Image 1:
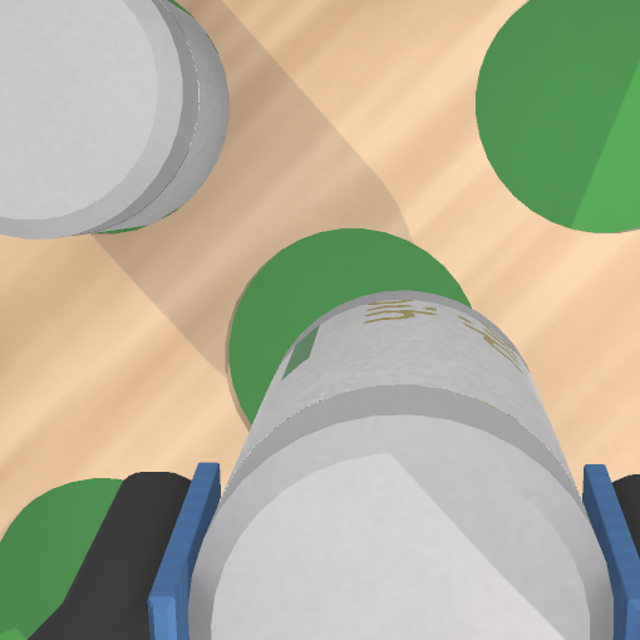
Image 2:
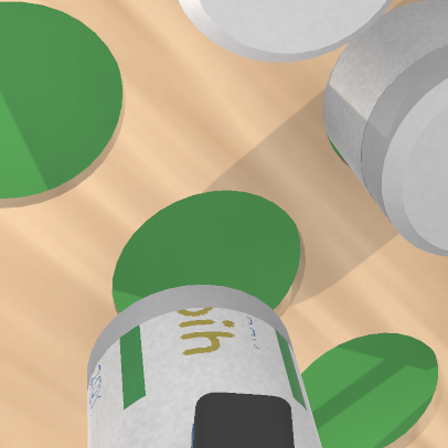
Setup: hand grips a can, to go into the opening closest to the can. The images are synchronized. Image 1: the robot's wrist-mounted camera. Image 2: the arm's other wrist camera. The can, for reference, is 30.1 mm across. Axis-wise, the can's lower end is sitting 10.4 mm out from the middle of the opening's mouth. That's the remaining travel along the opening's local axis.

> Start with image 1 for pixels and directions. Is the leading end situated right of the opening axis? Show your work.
Leading end at (402, 420), opening at (352, 357)
Gap along the axis ≈ 10.4 mm
Pushed straight in, it lands at (406, 401)
Its miss has a component of 53.7 px right
Scale that way ≈ 8.3 px/mm
Offset = 53.7 / 8.3 = 6.5 mm
Final answer: yes
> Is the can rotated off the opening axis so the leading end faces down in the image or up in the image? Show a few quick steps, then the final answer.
Leading end at (402, 420)
30 mm back along its center line: (401, 536)
If it were straight, that would be at (388, 499)
The difference has a component of 38.1 px down in the image
At about 12.01 px/mm, that's 38.1 / 12.01 = 3.2 mm
Its back end leans asin(3.2 / 30) = 6° that way, so its leading end points up in the image
Final answer: up
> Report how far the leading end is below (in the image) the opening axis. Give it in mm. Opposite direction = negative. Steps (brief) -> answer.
Leading end at (402, 420), opening at (352, 357)
Gap along the axis ≈ 10.4 mm
Pushed straight in, it lands at (406, 401)
Its miss has a component of 43.6 px down in the image
Scale that way ≈ 8.3 px/mm
Offset = 43.6 / 8.3 = 5.3 mm
Final answer: 5.3
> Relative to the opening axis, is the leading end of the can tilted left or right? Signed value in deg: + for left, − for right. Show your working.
Leading end at (402, 420)
30 mm back along its center line: (401, 536)
If it were straight, that would be at (388, 499)
The difference has a component of 12.8 px right
At about 12.02 px/mm, that's 12.8 / 12.02 = 1.1 mm
Its back end leans asin(1.1 / 30) = 2° that way, so its leading end points left
Final answer: 2
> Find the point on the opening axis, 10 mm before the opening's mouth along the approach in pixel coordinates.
(345, 371)
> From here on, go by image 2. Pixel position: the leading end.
(189, 357)
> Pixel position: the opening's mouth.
(211, 276)
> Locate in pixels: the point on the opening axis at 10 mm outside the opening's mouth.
(227, 317)
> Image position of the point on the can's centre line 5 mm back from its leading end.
(193, 382)
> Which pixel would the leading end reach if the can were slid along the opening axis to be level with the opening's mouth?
(175, 313)
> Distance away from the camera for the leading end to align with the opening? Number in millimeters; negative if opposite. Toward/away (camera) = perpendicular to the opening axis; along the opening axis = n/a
-4.3
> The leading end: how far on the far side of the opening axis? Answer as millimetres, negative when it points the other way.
4.3
